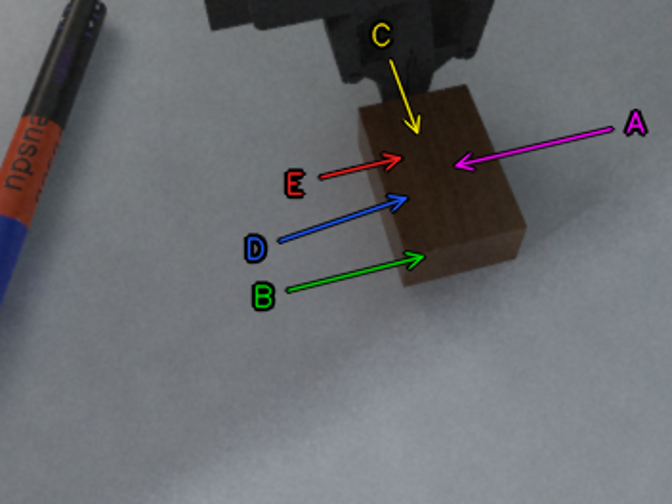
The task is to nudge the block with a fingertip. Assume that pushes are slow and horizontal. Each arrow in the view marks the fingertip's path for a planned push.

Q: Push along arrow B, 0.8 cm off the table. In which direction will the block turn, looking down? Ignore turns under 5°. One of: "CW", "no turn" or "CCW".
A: CCW
